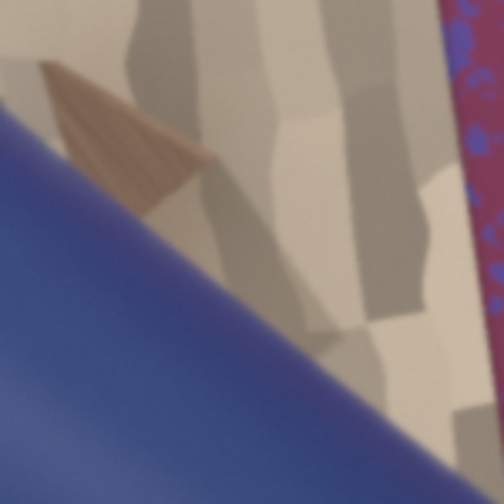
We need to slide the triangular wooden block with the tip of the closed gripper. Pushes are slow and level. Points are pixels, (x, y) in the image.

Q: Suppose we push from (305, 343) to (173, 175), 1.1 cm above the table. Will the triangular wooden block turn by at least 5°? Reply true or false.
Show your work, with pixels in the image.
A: In the image, it goes mostly up.
The center of mass is at (121, 155).
The push's line passes right of the center of mass.
Pushing up, right of the center of mass, turns it counterclockwise.
Answer: true
